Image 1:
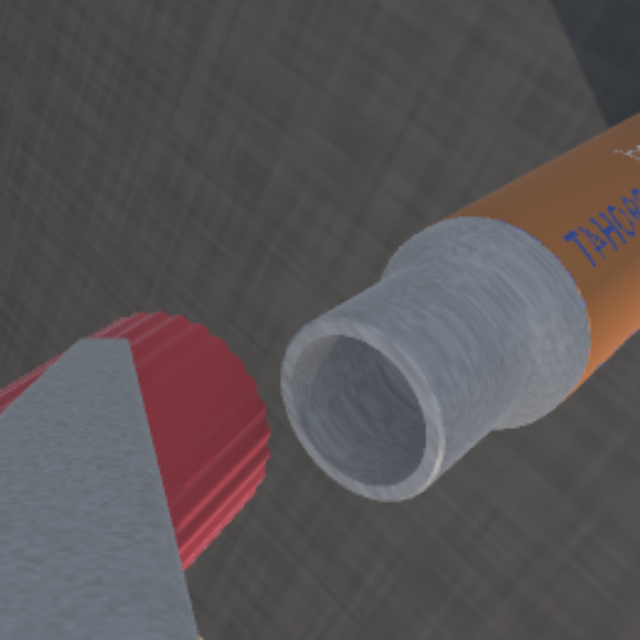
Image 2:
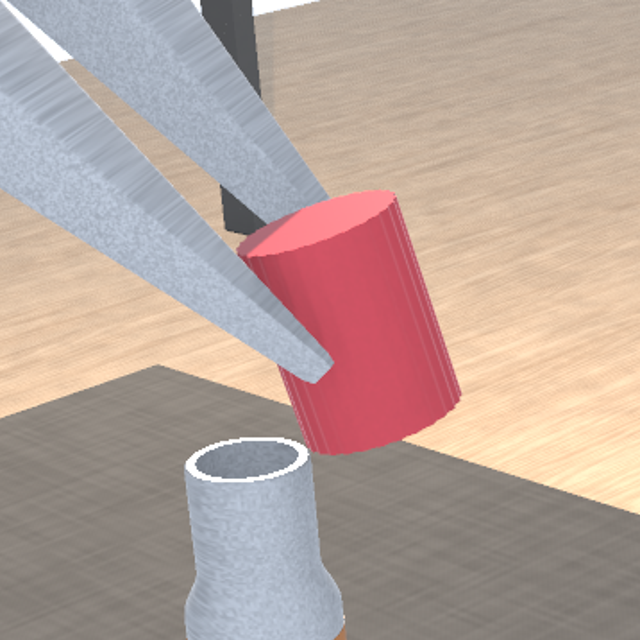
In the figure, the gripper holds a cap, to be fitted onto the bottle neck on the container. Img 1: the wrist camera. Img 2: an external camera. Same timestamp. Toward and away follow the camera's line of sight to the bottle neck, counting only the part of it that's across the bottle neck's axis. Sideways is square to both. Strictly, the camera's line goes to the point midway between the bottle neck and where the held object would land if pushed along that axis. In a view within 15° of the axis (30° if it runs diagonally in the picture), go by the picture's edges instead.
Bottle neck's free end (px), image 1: (355, 410)
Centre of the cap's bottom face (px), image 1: (171, 415)
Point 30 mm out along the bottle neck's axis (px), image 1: (116, 583)
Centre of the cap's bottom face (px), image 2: (383, 418)
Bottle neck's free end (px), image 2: (247, 459)
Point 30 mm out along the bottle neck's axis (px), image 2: (224, 247)
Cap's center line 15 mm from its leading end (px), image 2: (348, 316)
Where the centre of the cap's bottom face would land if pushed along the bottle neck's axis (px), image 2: (386, 453)
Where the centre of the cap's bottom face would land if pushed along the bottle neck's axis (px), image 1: (204, 396)
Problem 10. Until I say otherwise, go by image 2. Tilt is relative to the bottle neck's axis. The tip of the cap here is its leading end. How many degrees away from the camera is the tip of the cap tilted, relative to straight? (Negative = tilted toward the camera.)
-2°
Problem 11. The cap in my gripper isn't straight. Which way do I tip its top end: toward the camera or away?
Toward the camera.
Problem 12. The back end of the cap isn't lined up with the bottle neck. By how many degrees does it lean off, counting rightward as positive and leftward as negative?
-14°
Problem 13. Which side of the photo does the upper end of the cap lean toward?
The left.
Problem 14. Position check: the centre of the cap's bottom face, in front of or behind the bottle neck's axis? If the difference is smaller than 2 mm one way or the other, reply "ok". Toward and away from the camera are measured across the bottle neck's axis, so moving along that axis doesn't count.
In front
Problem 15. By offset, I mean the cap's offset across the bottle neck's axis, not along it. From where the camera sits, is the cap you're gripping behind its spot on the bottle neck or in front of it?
In front
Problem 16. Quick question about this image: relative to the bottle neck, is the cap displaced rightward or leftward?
It's displaced rightward.
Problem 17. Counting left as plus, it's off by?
-19.0 mm
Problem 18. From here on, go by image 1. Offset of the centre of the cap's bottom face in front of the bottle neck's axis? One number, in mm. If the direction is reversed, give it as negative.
-17.1
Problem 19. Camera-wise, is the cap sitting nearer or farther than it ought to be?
farther
